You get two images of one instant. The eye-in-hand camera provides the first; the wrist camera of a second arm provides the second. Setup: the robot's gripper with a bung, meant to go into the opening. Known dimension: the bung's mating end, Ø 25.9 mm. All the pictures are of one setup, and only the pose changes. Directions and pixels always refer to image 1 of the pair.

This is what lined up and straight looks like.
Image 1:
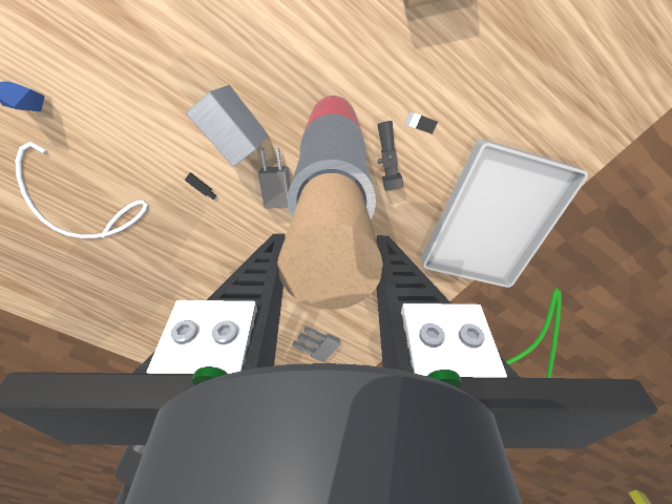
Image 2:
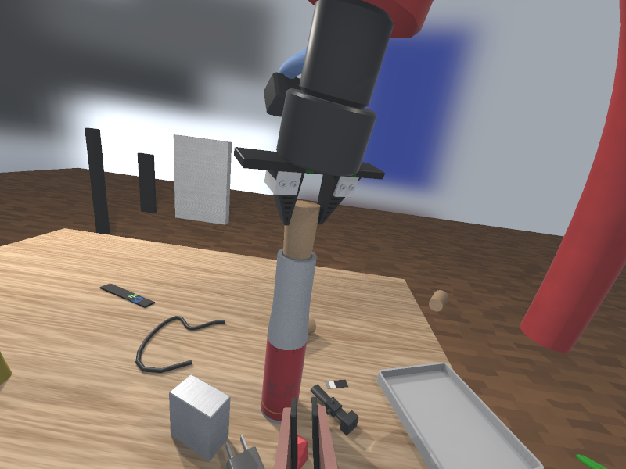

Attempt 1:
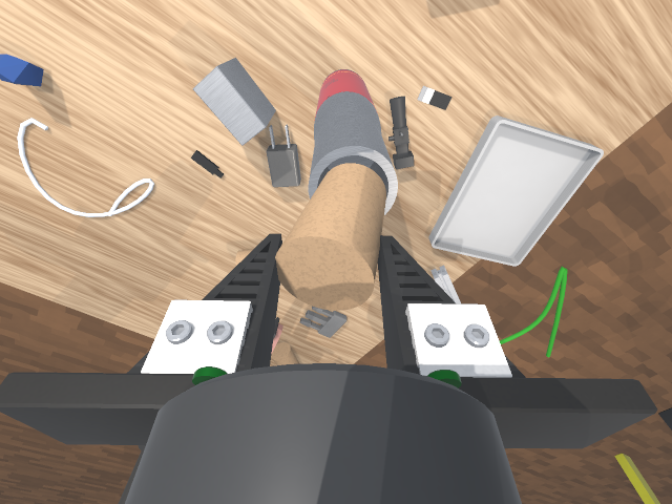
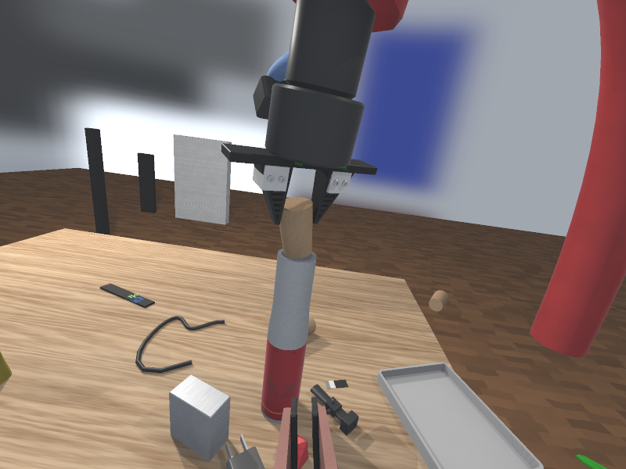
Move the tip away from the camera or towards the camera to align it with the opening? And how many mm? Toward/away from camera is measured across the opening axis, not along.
0.1 mm away

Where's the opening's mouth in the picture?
(352, 190)

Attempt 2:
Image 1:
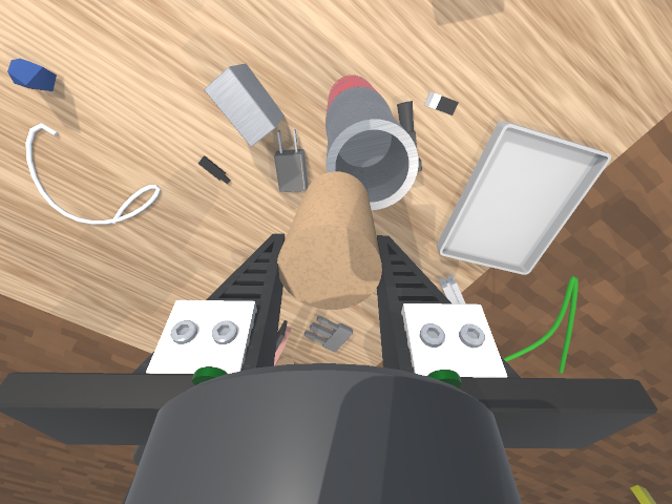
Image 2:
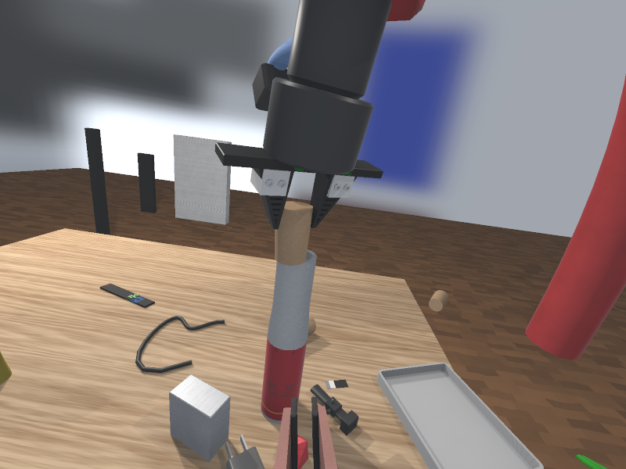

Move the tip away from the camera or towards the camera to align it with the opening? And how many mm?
10.1 mm towards

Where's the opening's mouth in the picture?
(372, 168)

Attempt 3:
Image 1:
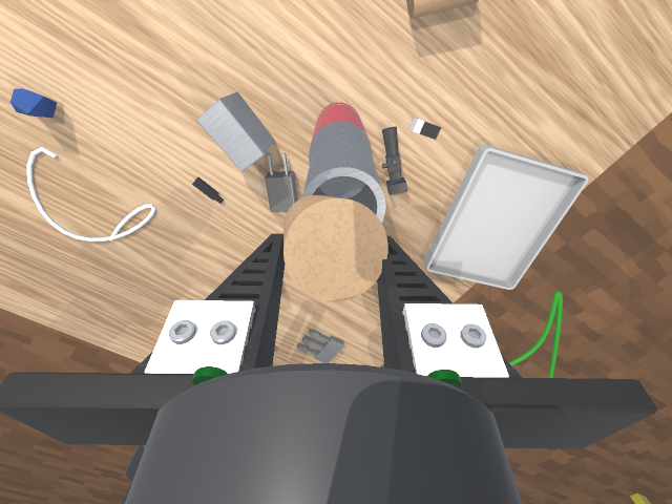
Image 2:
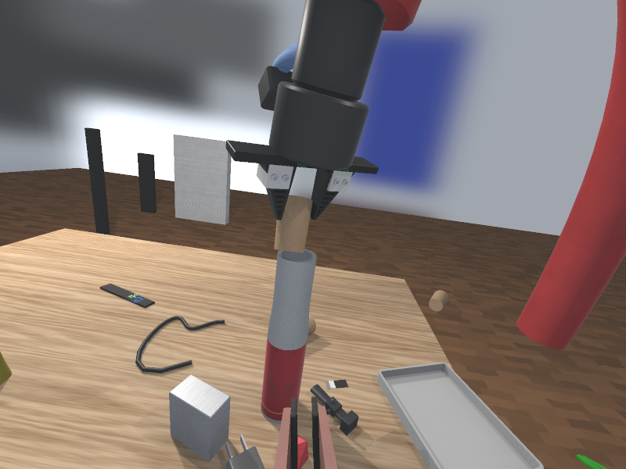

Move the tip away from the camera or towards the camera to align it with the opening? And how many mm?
5.3 mm towards

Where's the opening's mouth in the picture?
(343, 209)
